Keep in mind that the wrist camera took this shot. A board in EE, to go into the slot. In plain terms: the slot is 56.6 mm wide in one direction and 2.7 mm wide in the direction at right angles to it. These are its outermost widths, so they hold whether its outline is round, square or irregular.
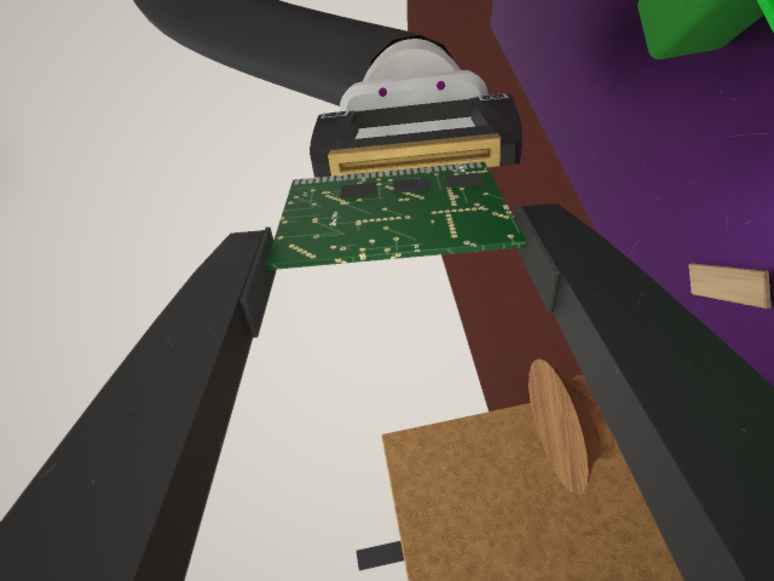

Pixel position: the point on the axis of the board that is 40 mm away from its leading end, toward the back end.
(394,244)

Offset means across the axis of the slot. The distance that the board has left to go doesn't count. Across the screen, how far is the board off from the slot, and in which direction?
7.9 mm to the left

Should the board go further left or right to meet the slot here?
right

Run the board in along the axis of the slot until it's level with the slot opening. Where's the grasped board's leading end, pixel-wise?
(393,138)

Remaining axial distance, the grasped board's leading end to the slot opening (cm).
Hard to tell when looking along the axis: roughly 3.30 to 5.20 cm. A look from the side would settle it.

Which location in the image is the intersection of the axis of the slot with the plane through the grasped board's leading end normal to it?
(414,199)

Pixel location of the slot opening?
(414,160)

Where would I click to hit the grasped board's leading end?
(388,173)

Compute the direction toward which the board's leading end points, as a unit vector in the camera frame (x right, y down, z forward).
[-0.03, -0.60, 0.80]

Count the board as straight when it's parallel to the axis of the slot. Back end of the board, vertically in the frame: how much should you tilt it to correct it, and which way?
6°, up

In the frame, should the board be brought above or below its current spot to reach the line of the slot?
Below

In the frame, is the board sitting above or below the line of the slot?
Above

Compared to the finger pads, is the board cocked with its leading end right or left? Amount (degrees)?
0°

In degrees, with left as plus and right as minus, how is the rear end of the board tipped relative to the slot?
-4°

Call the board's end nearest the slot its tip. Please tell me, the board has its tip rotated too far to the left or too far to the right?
Too far to the left.
